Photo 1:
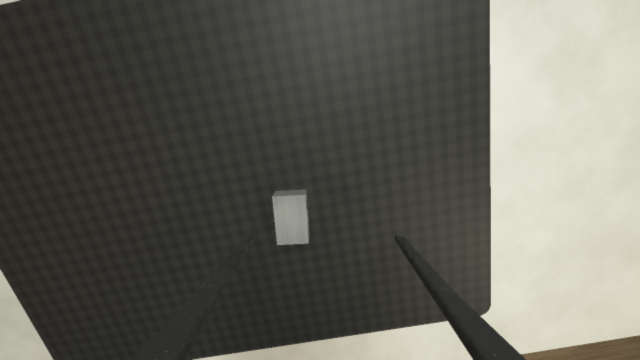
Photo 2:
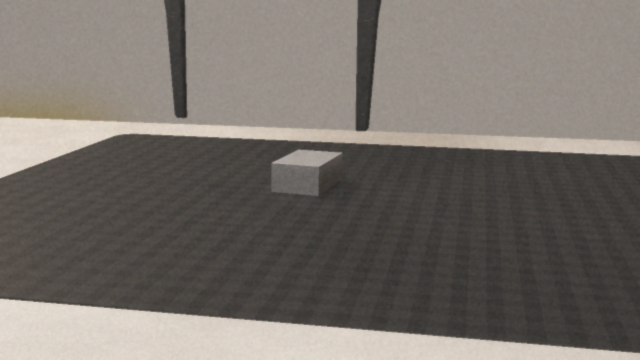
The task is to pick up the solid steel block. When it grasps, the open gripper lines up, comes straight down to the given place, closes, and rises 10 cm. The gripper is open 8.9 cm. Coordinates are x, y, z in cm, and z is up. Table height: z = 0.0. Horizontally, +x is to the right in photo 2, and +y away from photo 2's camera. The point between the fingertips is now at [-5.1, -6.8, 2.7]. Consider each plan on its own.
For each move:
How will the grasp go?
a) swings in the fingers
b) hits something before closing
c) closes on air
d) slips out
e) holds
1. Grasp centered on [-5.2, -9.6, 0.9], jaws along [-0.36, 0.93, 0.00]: c
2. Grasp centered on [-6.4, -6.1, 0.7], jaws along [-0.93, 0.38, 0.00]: b
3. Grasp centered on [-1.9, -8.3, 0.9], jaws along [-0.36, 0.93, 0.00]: d
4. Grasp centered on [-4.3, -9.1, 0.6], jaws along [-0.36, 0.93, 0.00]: d
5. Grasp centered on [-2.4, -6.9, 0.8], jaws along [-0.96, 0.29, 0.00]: e
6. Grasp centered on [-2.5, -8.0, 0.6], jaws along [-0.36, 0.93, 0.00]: d
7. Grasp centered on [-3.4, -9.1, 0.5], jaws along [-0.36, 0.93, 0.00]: d
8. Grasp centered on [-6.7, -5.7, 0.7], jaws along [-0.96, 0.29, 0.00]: b
